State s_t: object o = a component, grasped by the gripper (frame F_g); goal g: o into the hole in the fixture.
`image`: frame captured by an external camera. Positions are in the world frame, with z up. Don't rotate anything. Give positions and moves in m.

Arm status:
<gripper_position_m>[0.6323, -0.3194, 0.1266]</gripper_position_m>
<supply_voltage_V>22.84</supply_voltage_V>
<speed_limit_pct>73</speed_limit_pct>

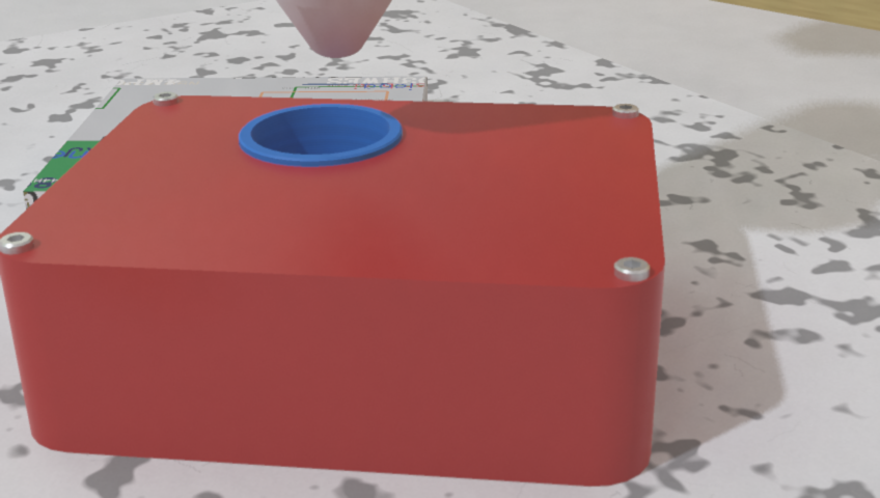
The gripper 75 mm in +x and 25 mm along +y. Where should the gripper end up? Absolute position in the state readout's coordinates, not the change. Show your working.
Now at [0.6323, -0.3194, 0.1266]
Move by [0.0750, 0.0250, 0.0000]
x: 0.6323 + 0.0750 = 0.7073
y: -0.3194 + 0.0250 = -0.2944
z: 0.1266 + 0.0000 = 0.1266
Answer: [0.7073, -0.2944, 0.1266]
